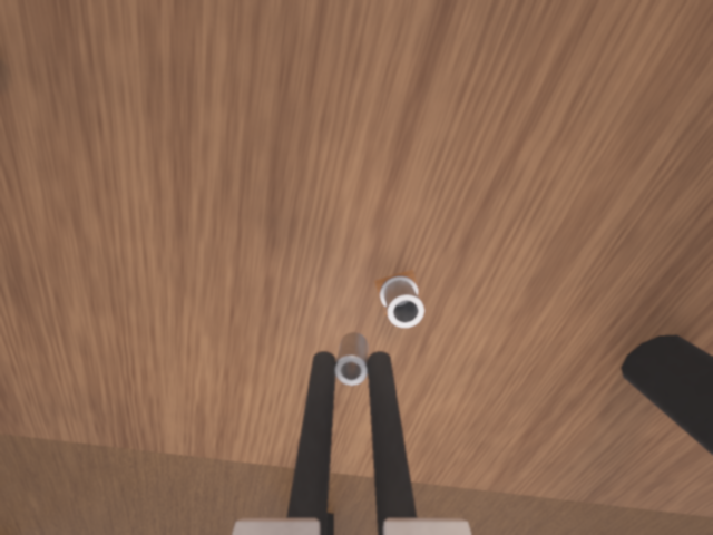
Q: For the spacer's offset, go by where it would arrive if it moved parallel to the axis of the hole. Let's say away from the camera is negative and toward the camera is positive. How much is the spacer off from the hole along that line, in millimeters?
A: -2 mm

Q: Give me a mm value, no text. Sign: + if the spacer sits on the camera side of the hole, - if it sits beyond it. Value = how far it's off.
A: -2

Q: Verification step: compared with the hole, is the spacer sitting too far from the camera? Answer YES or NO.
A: YES

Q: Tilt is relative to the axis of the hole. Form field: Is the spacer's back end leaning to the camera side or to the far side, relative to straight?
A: The back end leans 7° to the camera side.

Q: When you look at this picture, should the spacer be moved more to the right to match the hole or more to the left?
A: right

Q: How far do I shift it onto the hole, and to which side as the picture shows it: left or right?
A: 31 mm to the right

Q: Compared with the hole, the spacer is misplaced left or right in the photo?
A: Left
